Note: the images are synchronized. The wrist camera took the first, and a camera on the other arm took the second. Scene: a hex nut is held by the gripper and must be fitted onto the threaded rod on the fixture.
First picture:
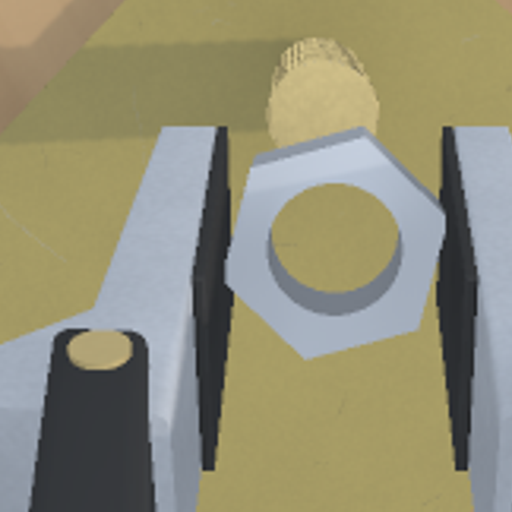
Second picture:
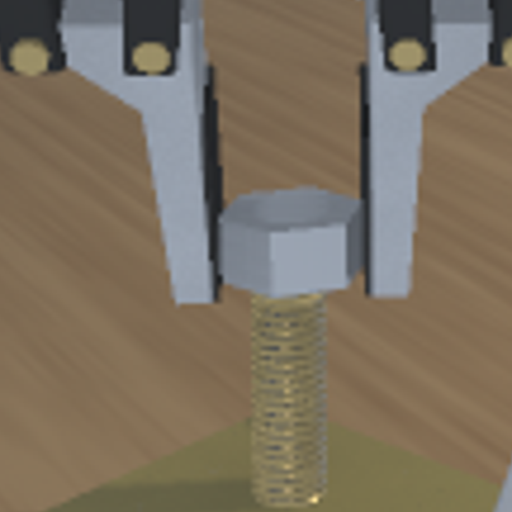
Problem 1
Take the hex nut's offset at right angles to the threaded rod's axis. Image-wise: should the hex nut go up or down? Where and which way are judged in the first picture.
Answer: Up
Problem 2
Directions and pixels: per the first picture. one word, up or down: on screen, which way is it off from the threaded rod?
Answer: down
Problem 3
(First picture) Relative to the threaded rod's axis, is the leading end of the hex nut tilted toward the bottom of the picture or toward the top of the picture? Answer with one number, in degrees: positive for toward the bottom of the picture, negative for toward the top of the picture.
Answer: 0.8
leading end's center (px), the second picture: (293, 272)
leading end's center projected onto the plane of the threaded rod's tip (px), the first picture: (333, 219)
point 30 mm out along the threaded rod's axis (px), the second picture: (287, 104)
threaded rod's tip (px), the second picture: (288, 287)
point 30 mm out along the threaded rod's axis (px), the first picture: (330, 155)
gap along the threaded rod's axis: 6.7 mm
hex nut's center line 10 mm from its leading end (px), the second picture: (291, 210)
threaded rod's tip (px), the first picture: (323, 115)
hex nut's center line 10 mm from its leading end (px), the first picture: (334, 249)
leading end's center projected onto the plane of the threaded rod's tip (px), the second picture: (294, 313)
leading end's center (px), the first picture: (334, 231)
